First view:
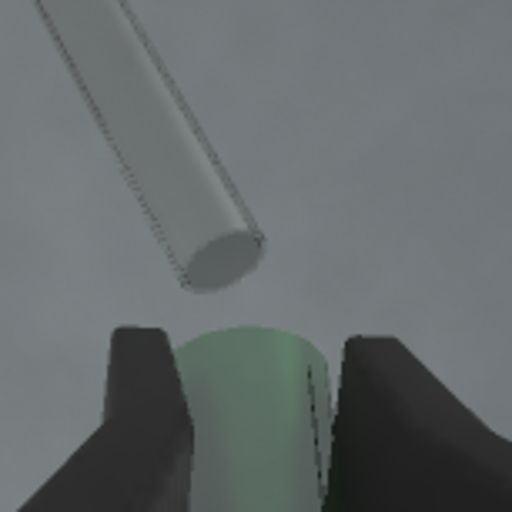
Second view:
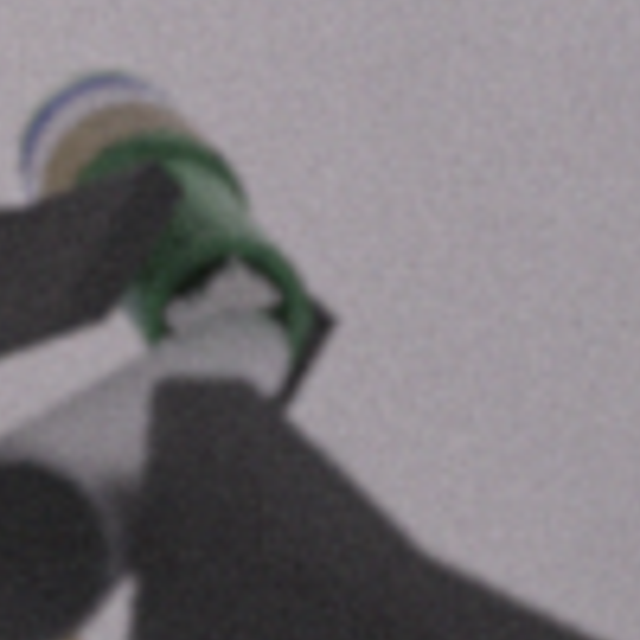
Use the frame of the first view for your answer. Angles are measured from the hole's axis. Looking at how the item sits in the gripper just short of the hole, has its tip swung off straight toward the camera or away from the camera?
Its tip has swung 5° away from the camera.

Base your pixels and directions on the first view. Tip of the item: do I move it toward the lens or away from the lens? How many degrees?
Toward the lens, 5°

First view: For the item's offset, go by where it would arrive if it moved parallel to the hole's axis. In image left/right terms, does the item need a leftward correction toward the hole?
No

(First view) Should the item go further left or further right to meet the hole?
right

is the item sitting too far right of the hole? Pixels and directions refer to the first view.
no

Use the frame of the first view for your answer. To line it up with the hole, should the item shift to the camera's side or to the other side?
the other side

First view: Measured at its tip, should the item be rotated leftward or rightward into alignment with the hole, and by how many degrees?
Leftward, 21°

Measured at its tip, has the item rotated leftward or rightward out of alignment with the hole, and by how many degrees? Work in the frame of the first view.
Rightward, 21°
